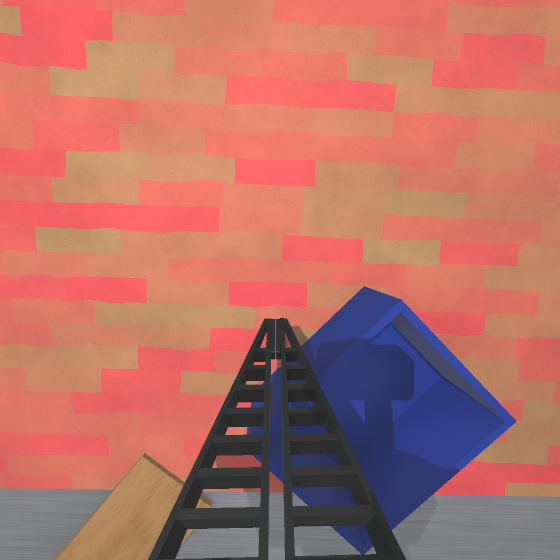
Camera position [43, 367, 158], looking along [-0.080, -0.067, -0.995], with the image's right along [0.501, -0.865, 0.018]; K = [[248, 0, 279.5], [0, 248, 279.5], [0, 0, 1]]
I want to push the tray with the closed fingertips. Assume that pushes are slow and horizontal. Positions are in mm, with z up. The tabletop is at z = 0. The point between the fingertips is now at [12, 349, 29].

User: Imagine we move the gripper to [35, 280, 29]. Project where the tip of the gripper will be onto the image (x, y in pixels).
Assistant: [406, 348]

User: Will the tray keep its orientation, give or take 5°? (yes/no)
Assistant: no
